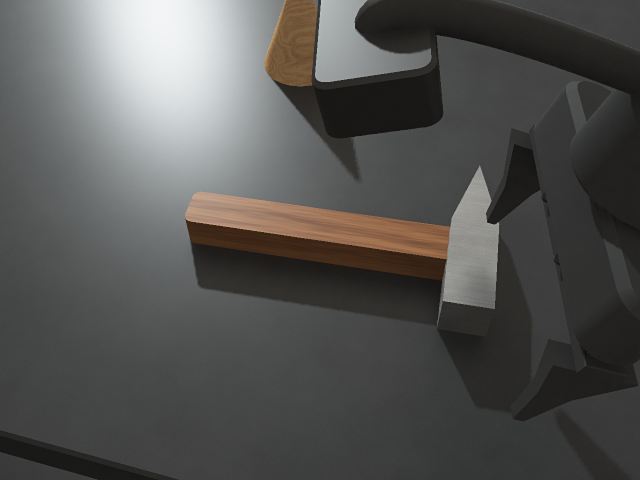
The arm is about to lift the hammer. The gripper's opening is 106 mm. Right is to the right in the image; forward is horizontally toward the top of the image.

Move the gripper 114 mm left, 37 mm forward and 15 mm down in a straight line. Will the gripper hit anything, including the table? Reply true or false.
false
